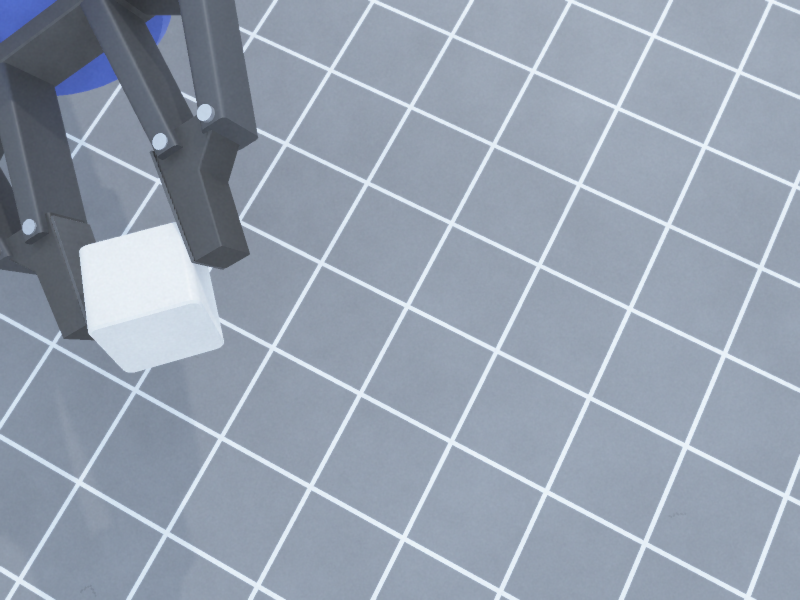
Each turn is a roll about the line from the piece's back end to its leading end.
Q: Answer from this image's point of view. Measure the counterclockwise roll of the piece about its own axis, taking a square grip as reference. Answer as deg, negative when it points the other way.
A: -24
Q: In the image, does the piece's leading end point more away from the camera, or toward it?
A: toward
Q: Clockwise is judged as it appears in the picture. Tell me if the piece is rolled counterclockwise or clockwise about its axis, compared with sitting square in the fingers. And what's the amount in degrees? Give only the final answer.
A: clockwise, 24 deg
